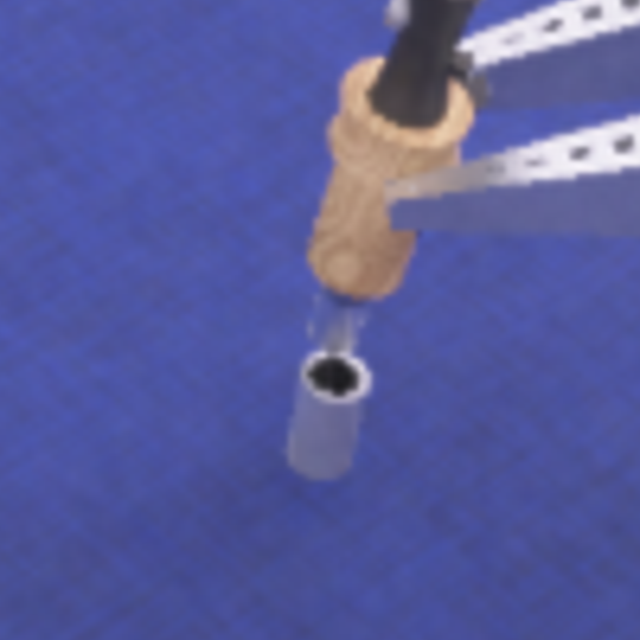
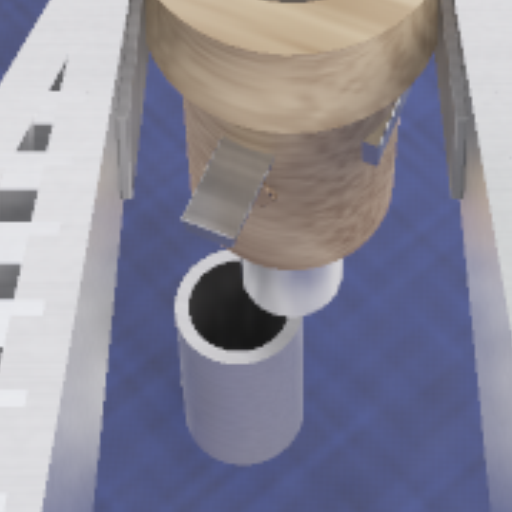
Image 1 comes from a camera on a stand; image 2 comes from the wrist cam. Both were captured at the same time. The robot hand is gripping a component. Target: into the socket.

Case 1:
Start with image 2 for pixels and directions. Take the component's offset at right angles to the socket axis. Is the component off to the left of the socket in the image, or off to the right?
It's off to the right.

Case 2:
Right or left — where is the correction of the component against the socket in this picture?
Left

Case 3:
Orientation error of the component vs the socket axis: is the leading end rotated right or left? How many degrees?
Left, 0.1°

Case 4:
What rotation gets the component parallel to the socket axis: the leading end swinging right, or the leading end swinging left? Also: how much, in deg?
Right, 0.1°

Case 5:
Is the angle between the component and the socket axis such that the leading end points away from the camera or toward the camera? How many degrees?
Away, 4.9°

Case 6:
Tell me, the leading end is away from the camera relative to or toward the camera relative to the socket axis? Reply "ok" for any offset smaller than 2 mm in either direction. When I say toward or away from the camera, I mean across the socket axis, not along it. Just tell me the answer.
ok
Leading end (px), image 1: [332, 336]
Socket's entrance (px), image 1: [335, 375]
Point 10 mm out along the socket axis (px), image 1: [343, 336]
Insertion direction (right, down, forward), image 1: [-0.10, 0.75, 0.65]
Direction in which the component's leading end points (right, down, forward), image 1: [-0.19, 0.75, 0.63]
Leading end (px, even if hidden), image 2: [291, 271]
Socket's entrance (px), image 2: [239, 305]
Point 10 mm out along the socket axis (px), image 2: [236, 248]
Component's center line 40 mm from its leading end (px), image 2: [291, 37]
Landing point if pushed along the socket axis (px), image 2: [292, 298]
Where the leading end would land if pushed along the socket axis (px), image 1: [328, 355]

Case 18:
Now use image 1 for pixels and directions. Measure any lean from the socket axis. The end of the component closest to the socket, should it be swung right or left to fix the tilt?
It should be swung right.

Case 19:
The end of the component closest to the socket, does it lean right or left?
It leans left.

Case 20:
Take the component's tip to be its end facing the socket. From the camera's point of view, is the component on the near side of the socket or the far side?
The far side.

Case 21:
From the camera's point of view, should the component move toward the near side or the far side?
Toward the near side.
